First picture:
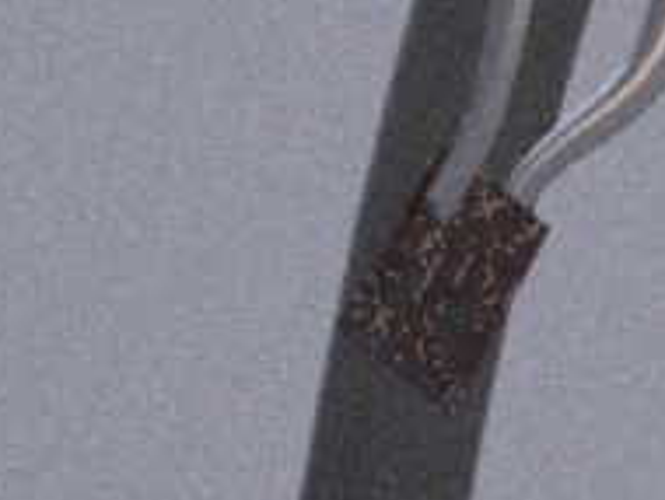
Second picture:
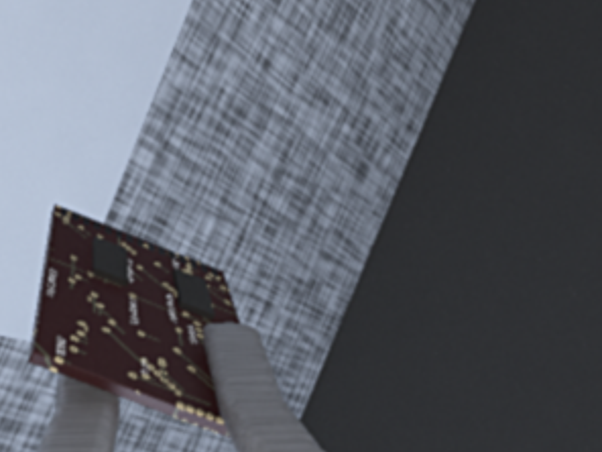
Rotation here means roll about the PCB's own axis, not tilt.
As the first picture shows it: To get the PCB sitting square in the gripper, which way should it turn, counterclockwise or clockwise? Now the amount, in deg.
24 degrees clockwise
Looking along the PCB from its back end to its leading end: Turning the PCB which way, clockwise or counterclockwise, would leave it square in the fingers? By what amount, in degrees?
24 degrees counterclockwise
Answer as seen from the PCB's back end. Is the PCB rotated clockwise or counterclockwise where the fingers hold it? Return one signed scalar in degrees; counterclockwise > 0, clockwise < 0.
-24
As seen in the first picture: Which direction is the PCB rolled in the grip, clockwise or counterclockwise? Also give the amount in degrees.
24 degrees counterclockwise
